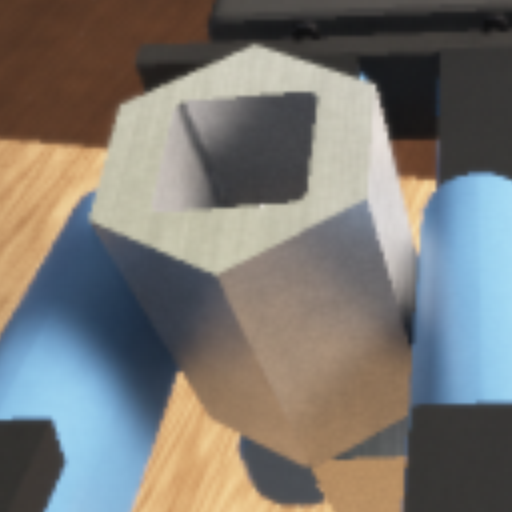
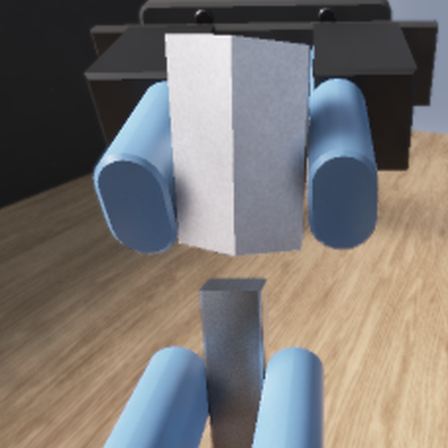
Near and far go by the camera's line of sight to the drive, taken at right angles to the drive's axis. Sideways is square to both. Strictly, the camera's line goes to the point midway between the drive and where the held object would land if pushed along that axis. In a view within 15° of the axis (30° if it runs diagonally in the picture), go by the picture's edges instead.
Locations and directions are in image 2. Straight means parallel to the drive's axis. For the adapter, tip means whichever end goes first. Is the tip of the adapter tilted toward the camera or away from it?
away
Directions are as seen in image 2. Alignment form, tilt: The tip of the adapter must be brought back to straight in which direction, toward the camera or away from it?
The tip must be brought back 6° toward the camera.
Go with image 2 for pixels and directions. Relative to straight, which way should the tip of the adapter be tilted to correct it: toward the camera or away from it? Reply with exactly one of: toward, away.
toward
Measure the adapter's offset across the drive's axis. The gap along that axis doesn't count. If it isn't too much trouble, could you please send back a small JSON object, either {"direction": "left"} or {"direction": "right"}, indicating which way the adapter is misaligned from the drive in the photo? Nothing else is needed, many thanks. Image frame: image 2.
{"direction": "right"}
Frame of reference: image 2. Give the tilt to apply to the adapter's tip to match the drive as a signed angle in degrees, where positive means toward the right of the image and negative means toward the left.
+2°
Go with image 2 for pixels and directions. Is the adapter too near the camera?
Yes
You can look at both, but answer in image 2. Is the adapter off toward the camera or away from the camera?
toward the camera
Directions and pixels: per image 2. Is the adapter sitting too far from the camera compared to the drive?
No
